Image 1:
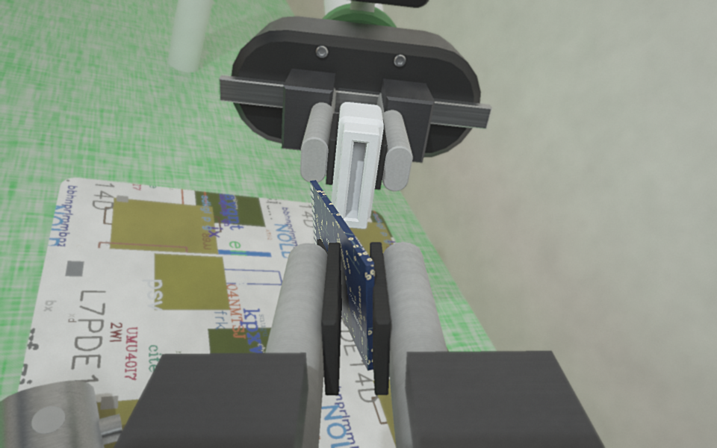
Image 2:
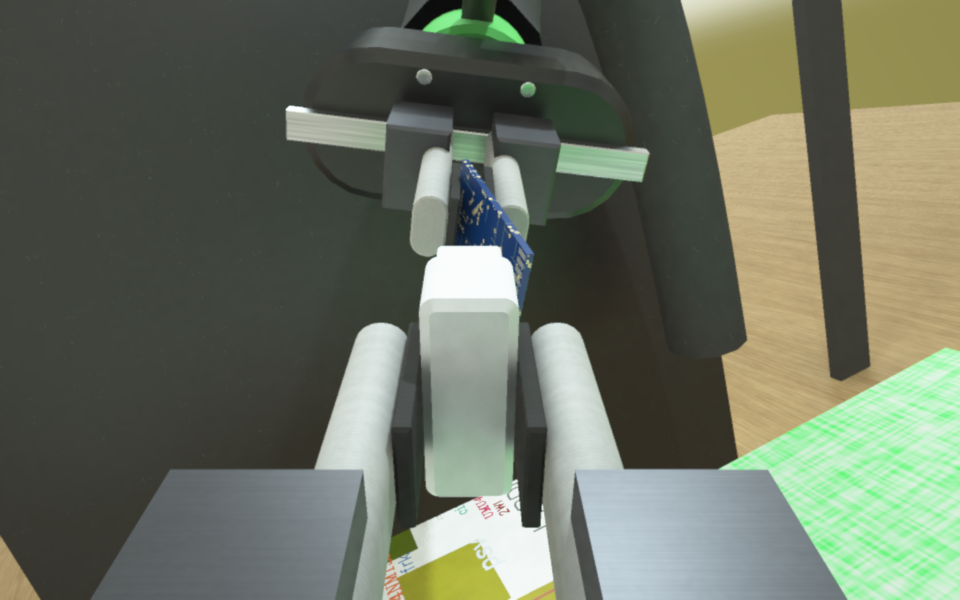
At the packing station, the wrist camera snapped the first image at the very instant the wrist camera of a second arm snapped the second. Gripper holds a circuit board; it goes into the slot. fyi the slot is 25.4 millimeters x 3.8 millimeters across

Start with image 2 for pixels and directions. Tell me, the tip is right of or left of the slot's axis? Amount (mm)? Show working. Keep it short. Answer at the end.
Tip at (520, 303), slot at (469, 329)
Gap along the axis ≈ 18.0 mm
Pushed straight in, it lands at (527, 348)
Its miss has a component of 56.4 px right
Scale that way ≈ 5.59 px/mm
Offset = 56.4 / 5.59 = 10.1 mm
Answer: 10.1 mm right

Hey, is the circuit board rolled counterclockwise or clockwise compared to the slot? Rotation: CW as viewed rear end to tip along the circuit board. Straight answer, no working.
counterclockwise

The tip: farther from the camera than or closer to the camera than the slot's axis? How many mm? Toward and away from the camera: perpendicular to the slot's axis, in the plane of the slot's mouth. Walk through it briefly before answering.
Image 2: tip at (520, 303), slot at (469, 329)
Image 1: tip at (315, 220), slot at (355, 182)
Let g be the gap along the axis, d the offset away from image 2's camera, and s the offset to the right in image 2
s ≈ 10.1 mm
In image 2 it looks 5.4 mm out along the axis: 0.49 g - 0.87 d + 0.08 s = 5.4
In image 1 it looks 10.3 mm out along the axis: 0.43 g + 0.88 d - 0.18 s = 10.3
Solving: g = 18.1 mm, d = 4.9 mm
Answer: 4.9 mm farther

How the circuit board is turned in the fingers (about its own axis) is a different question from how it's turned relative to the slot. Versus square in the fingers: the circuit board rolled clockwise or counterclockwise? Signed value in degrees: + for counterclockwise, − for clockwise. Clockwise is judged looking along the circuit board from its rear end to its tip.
1

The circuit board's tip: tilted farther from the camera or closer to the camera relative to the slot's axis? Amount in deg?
10 degrees farther

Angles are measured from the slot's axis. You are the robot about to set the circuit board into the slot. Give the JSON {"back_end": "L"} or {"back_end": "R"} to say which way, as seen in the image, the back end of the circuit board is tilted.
{"back_end": "L"}

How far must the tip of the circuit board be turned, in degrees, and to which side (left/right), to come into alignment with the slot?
15 degrees, left
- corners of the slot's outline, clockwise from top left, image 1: (353, 142), (367, 143), (357, 219), (345, 218)
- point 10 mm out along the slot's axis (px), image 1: (355, 198)
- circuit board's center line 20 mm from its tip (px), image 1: (333, 252)
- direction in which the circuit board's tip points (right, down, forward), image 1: [-0.27, -0.38, 0.88]
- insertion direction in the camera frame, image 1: [0.01, -0.51, 0.86]
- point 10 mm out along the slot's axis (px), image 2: (469, 304)
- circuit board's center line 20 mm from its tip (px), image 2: (491, 254)
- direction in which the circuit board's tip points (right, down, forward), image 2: [0.27, 0.56, -0.78]
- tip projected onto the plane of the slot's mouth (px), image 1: (319, 190)
